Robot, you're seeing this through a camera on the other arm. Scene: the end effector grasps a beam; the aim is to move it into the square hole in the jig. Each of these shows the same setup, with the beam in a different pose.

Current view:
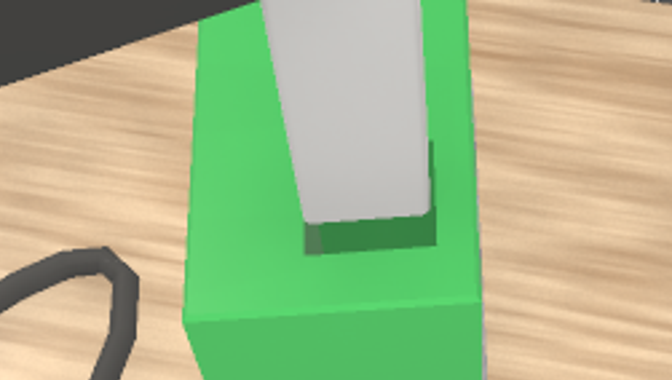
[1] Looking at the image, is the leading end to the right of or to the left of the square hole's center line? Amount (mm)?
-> 0.0 mm
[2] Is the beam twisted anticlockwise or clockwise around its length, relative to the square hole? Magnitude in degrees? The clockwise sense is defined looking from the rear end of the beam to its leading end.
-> 0°
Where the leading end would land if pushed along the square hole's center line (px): (369, 197)

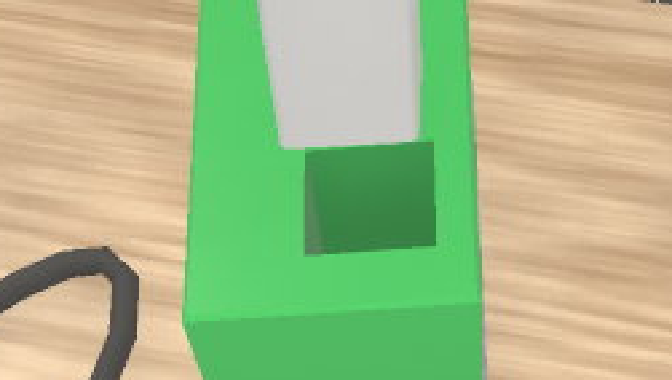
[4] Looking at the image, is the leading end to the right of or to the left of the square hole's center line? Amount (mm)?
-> 0.6 mm left
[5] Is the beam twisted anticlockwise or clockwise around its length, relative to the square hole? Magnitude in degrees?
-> 2° clockwise
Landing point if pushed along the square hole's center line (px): (366, 210)

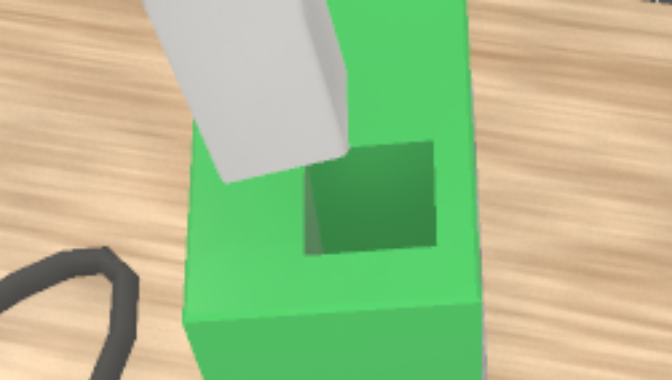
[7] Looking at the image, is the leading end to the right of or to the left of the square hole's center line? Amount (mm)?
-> 8.6 mm left
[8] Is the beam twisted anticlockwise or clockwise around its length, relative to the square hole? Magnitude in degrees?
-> 2° anticlockwise
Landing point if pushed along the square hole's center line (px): (299, 201)

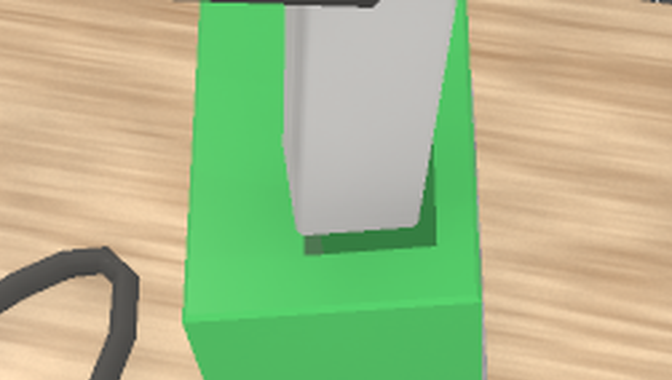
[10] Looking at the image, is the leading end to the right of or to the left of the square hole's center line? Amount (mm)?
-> 2.1 mm left
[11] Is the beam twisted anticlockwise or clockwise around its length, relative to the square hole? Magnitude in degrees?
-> 8° anticlockwise
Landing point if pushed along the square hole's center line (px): (351, 190)

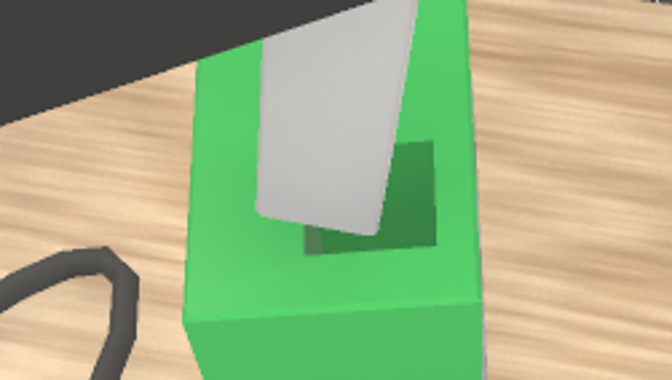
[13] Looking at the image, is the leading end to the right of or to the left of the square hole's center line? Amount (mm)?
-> 5.0 mm left
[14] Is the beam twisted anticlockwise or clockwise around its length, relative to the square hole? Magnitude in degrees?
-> 9° clockwise
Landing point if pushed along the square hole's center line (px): (327, 190)
